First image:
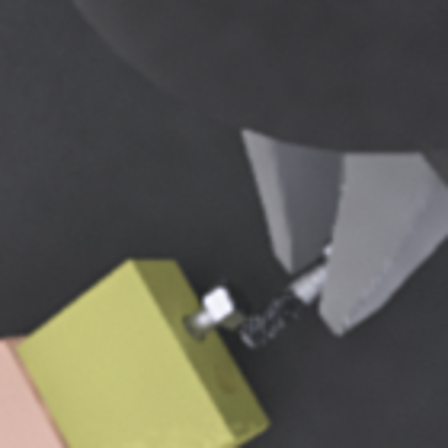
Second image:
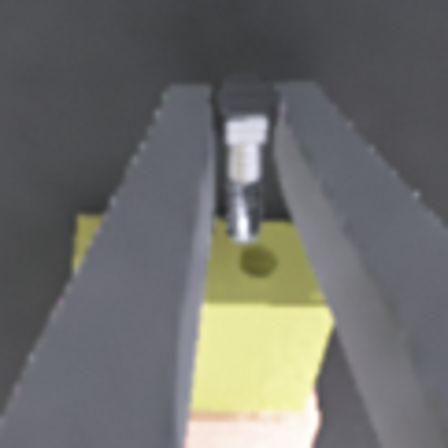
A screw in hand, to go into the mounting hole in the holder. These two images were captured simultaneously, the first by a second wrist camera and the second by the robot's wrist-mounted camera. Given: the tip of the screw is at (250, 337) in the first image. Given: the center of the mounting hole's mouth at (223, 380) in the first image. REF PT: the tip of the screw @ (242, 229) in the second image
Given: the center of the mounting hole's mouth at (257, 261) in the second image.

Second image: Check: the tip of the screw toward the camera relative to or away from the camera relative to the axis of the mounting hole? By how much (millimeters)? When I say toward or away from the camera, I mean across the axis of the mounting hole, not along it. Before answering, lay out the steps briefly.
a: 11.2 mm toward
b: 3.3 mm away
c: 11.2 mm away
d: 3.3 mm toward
The second image: leading end at (242, 229), mounting hole at (257, 261)
The first image: leading end at (250, 337), mounting hole at (223, 380)
Let g be the gap along the axis, d the offset away from the second image's camera, and s the offset to the right in the second image
s ≈ -3.6 mm
In the second image it looks 4.6 mm out along the axis: 0.6 g + 0.8 d + 0.01 s = 4.6
In the first image it looks 10.0 mm out along the axis: 0.89 g + 0.43 d - 0.17 s = 10.0
Solving: g = 12.2 mm, d = -3.3 mm
Answer: d
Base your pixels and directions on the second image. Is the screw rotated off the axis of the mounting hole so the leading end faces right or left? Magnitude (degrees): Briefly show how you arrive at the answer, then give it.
Leading end at (242, 229)
30 mm back along its center line: (245, 105)
If it were straight, that would be at (265, 106)
The difference has a component of 19.9 px left
At about 6.75 px/mm, that's 19.9 / 6.75 = 2.9 mm
Its rear end leans asin(2.9 / 30) = 6° that way, so its leading end points right
Answer: Right, 6 degrees
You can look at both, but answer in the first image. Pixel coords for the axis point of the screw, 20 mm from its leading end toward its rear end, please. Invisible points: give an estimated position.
(316, 281)
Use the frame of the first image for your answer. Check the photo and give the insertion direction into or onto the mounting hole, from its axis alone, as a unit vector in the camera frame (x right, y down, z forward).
[-0.79, 0.53, 0.31]
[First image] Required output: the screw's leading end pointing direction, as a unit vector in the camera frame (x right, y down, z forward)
[-0.73, 0.61, 0.29]
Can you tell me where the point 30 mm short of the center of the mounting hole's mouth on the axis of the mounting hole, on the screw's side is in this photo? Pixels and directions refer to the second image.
(281, 150)
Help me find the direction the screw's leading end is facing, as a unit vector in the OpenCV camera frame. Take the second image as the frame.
[0.01, 0.69, 0.73]
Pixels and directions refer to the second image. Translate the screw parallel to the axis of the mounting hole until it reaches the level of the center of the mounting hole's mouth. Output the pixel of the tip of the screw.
(235, 271)
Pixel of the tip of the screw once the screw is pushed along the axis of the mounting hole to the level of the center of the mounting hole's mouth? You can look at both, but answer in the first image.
(209, 366)
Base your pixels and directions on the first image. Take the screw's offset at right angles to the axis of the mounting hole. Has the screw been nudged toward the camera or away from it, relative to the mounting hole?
Toward it
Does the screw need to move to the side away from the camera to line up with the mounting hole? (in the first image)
Yes
